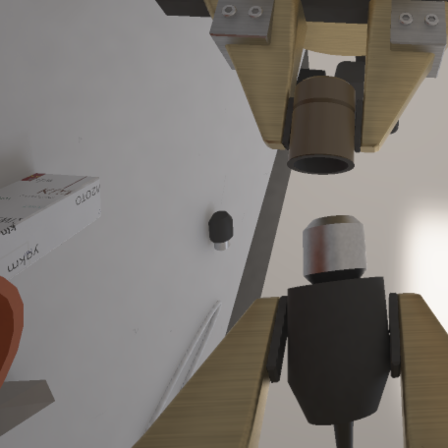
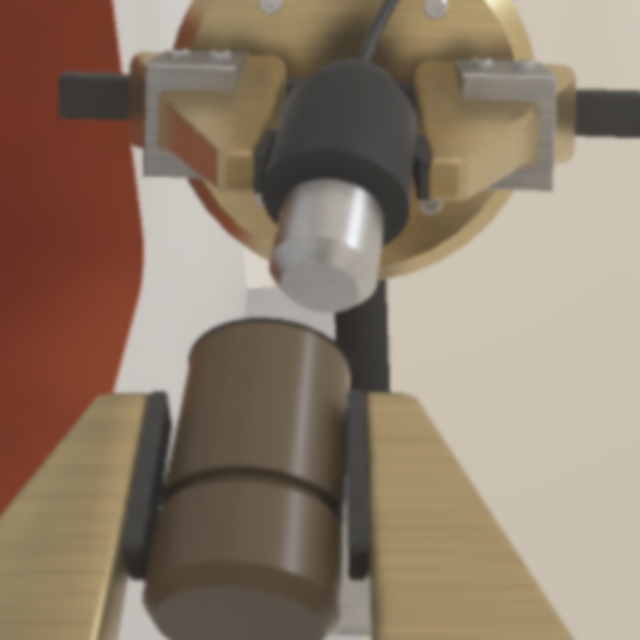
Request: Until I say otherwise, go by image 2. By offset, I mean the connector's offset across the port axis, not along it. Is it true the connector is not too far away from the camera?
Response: No
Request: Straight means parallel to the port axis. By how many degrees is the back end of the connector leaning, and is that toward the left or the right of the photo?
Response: 5°, toward the right.
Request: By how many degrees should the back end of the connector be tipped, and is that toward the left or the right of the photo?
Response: 5°, toward the left.
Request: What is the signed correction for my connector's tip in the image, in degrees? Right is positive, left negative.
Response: 5°
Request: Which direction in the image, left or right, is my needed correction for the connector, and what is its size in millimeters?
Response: Left, 5 mm
